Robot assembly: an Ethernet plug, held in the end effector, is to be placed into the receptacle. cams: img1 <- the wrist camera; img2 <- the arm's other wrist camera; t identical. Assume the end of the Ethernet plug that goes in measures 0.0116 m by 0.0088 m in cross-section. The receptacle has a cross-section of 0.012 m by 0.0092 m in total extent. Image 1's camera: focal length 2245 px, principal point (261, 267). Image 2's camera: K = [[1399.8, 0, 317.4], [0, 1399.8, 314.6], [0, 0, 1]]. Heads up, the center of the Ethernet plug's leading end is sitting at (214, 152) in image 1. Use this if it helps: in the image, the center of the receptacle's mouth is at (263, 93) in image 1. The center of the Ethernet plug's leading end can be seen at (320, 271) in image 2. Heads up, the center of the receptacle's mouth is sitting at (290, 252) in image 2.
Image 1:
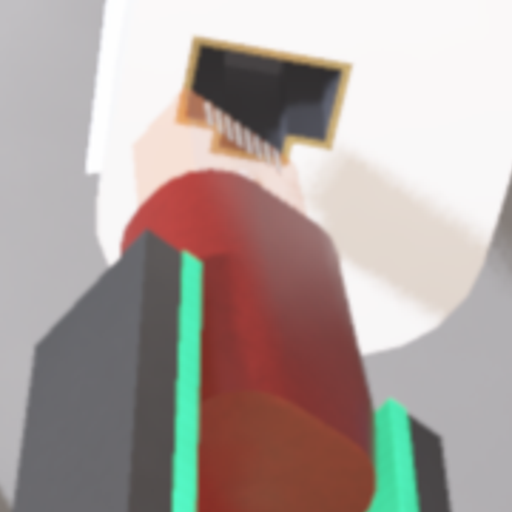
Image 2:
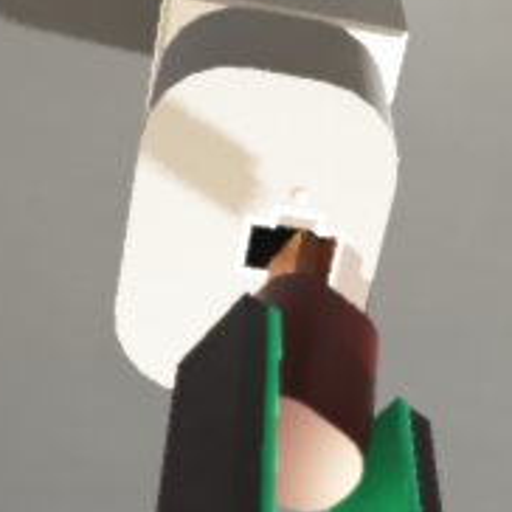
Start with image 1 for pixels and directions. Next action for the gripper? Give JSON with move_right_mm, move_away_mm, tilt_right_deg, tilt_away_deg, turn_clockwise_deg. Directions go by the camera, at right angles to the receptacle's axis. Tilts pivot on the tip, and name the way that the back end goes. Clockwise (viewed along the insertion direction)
{"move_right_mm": 4.0, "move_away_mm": -1.2, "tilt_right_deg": -5, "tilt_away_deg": -1, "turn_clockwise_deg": -29}
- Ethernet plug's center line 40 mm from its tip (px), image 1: (262, 465)
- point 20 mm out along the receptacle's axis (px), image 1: (265, 219)
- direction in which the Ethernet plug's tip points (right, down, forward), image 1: [-0.10, -0.55, 0.83]
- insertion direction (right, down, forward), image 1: [-0.01, -0.54, 0.84]
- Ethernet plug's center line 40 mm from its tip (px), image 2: (292, 447)
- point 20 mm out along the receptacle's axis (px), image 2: (289, 328)
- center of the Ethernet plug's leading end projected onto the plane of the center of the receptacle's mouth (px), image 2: (319, 244)
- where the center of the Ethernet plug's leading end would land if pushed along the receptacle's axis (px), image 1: (215, 106)

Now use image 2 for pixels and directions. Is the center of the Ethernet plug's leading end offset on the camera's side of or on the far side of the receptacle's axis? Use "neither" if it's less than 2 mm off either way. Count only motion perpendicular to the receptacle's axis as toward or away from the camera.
neither

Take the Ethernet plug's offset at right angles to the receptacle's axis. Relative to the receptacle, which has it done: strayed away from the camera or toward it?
toward
